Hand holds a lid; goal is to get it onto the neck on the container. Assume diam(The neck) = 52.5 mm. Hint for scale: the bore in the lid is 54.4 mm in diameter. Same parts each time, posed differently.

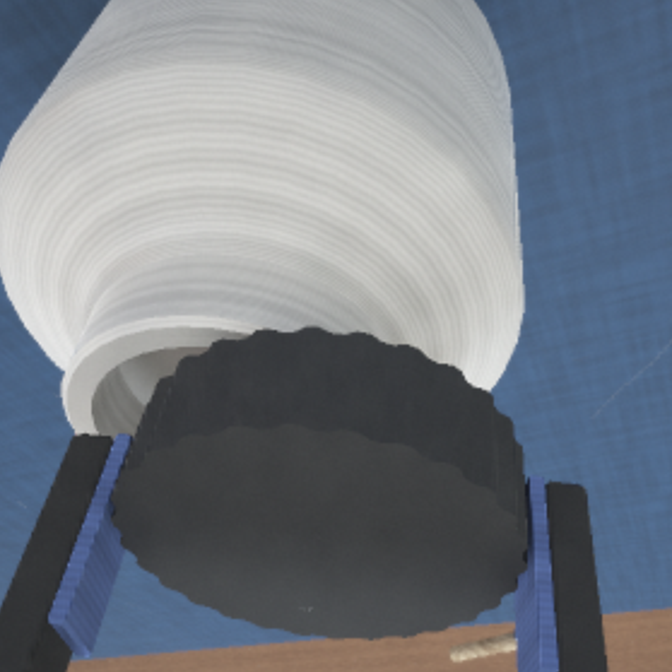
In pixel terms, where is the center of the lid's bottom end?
[333, 466]
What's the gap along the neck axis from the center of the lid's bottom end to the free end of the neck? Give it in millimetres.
3.0 mm

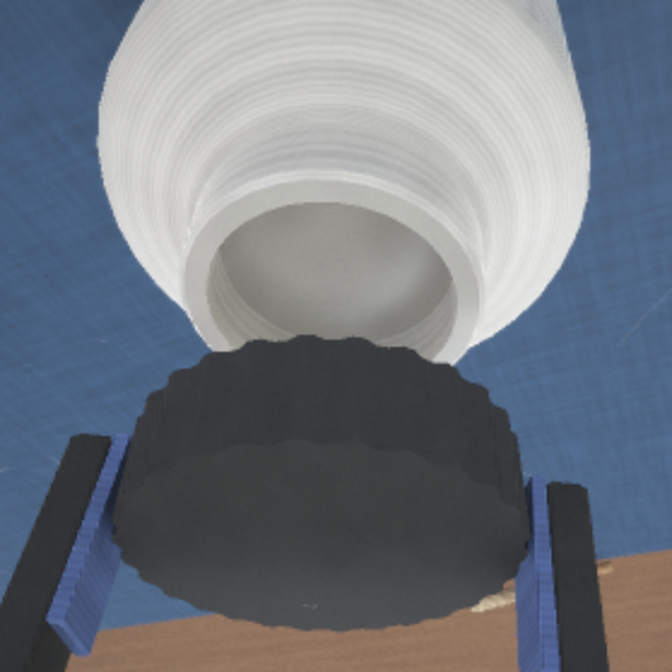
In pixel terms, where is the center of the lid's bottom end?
[328, 465]
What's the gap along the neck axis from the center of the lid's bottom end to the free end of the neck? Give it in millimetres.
28.2 mm

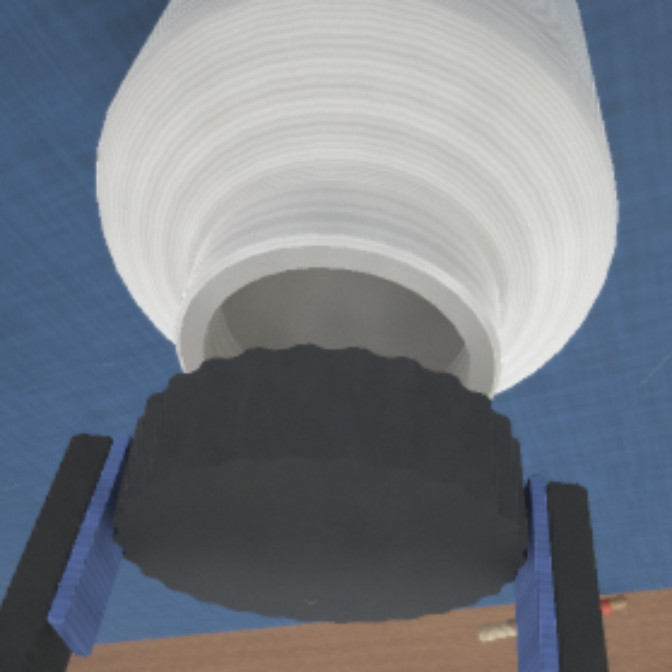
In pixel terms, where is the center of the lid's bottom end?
[330, 464]
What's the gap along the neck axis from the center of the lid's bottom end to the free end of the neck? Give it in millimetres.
14.4 mm

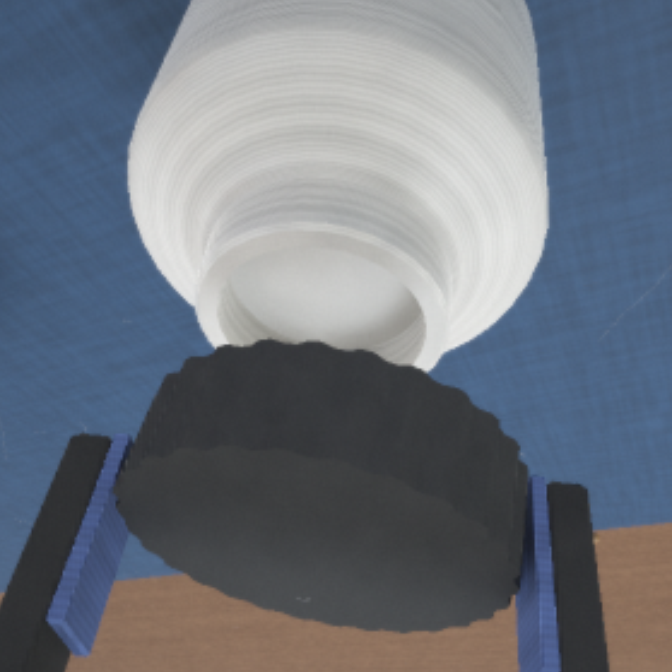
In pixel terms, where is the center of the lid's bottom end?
[338, 465]
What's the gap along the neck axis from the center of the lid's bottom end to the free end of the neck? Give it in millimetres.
41.3 mm

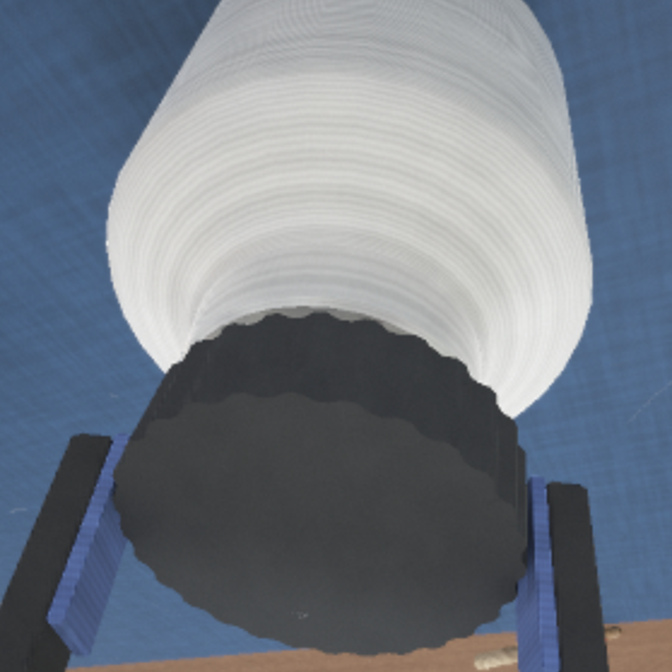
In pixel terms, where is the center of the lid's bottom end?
[336, 468]
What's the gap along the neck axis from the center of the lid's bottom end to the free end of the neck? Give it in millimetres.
13.4 mm

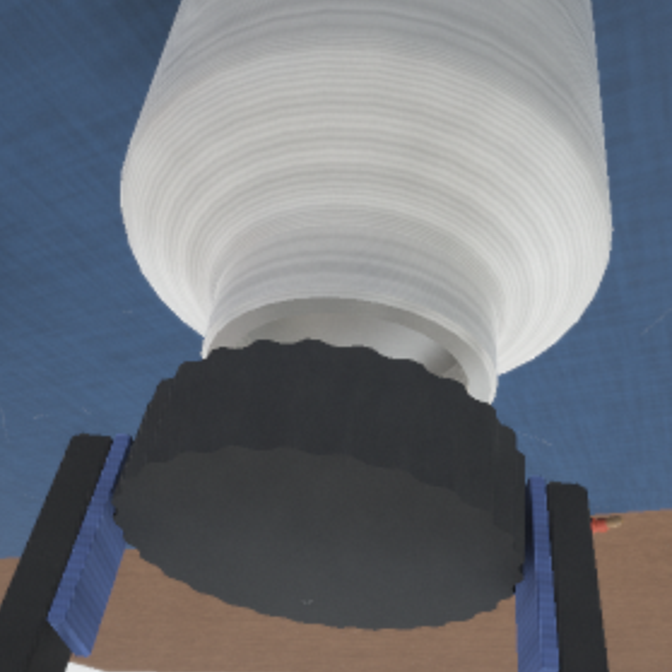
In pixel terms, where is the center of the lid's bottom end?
[334, 465]
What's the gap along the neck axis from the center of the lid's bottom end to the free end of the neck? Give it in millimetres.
19.6 mm

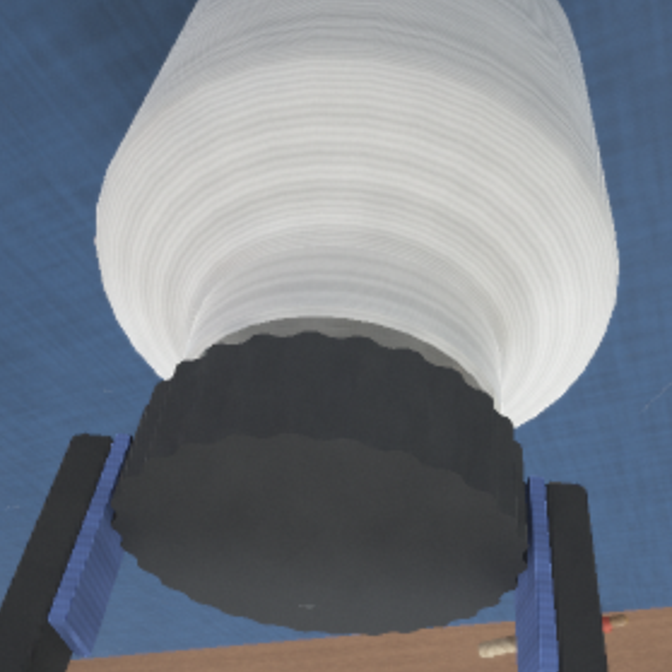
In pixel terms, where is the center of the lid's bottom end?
[332, 466]
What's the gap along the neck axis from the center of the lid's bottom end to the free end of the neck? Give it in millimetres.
6.7 mm
